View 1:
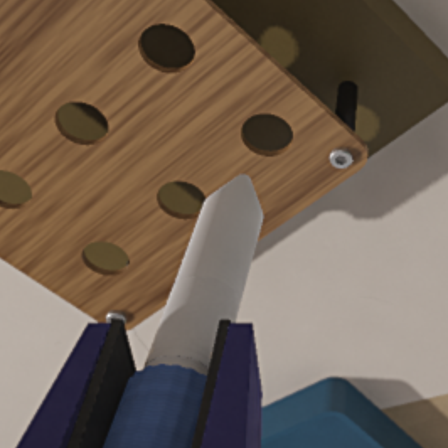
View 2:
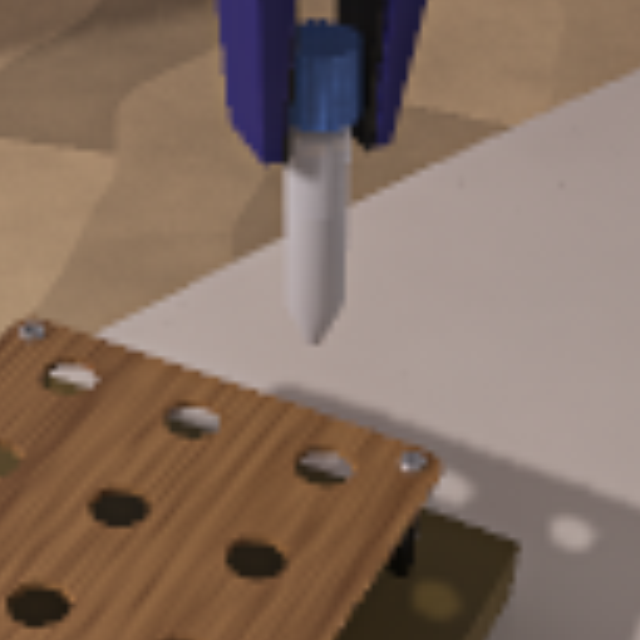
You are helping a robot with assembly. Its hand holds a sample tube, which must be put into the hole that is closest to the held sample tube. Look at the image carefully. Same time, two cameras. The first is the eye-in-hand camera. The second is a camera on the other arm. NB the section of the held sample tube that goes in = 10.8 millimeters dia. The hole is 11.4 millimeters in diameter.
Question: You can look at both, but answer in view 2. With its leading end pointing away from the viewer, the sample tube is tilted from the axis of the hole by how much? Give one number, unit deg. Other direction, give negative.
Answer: +1
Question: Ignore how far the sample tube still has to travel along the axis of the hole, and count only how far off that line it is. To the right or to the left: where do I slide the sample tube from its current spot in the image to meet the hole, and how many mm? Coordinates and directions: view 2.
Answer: To the right, 4 mm
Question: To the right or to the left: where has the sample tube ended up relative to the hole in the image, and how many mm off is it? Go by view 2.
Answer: To the left, 4 mm
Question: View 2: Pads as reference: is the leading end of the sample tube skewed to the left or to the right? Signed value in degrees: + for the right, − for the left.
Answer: +3
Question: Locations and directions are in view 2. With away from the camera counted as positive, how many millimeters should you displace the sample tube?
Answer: -6 mm
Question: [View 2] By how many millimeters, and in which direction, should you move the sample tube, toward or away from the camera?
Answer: 6 mm toward the camera
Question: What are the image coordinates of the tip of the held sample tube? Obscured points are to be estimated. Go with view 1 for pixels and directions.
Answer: [243, 179]
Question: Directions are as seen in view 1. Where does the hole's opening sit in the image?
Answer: [267, 135]
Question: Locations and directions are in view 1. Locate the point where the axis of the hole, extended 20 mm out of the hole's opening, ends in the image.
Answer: [253, 194]
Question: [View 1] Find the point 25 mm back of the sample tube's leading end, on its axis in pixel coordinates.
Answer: [213, 275]
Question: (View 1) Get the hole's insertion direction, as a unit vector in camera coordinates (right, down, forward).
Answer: [0.01, -0.57, 0.82]
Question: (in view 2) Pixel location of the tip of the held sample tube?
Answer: [313, 341]
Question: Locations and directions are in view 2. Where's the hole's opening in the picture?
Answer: [324, 465]
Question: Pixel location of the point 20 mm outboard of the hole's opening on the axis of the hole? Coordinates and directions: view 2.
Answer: [330, 382]
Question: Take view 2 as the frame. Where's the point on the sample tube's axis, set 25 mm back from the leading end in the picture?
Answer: [315, 228]
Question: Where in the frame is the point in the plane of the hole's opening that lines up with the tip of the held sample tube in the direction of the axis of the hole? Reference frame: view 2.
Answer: [306, 443]
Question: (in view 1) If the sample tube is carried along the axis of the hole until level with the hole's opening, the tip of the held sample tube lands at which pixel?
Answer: [261, 107]
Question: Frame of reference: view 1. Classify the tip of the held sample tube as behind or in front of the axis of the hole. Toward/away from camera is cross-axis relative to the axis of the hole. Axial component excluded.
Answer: In front
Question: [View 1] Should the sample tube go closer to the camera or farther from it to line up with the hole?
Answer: Farther
